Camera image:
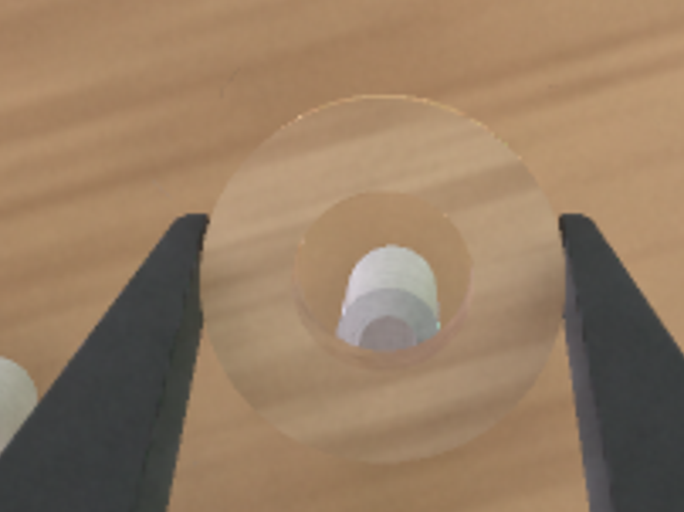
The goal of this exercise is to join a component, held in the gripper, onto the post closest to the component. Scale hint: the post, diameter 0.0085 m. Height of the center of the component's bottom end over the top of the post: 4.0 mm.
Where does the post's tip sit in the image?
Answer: [388, 344]
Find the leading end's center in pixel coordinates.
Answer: [384, 266]
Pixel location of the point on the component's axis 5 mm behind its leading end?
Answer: [383, 276]
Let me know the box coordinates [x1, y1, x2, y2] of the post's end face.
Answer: [359, 316, 416, 372]
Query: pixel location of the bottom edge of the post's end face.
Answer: [388, 372]
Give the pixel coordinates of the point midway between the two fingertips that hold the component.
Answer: [384, 241]
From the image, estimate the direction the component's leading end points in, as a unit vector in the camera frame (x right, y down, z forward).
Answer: [0.00, -0.06, 1.00]
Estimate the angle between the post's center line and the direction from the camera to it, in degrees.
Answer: 11.6
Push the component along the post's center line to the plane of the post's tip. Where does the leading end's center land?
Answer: [385, 258]
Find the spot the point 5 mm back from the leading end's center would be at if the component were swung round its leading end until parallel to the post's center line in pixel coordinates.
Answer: [383, 276]
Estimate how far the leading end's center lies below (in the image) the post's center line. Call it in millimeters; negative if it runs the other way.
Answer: -6.9
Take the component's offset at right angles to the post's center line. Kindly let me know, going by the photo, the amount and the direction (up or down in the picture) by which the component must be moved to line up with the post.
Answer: Down, 6.9 mm
